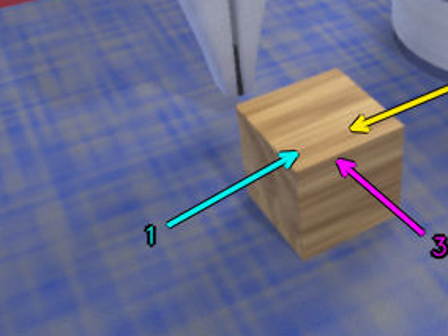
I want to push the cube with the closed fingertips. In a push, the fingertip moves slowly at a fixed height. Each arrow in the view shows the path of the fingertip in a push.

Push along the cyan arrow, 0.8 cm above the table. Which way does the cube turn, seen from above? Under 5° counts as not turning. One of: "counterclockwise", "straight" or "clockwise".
clockwise
